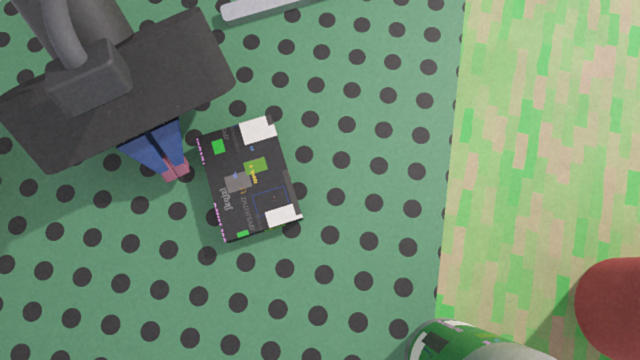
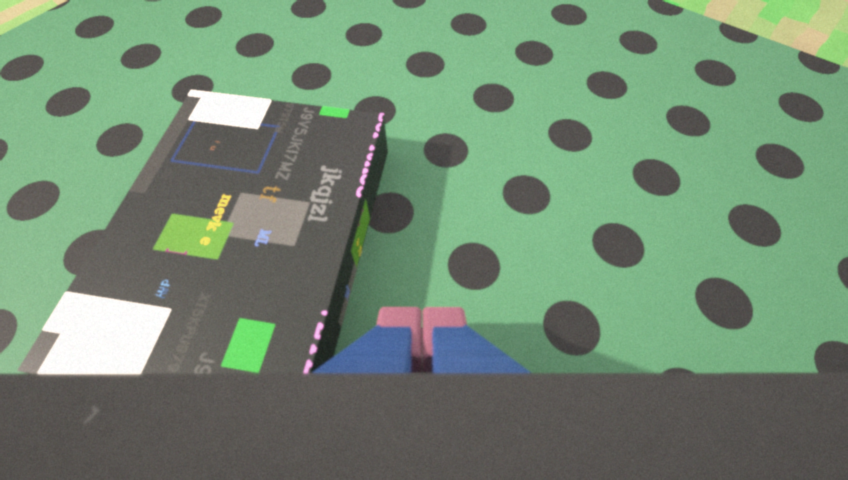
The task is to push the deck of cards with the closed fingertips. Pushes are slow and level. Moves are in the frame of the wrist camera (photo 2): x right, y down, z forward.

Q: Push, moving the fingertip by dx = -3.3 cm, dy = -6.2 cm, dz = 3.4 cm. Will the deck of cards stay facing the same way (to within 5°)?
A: No

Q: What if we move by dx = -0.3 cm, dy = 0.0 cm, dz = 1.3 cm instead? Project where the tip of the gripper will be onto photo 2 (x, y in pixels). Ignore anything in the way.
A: [413, 330]

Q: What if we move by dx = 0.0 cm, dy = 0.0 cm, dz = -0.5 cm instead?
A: [421, 345]
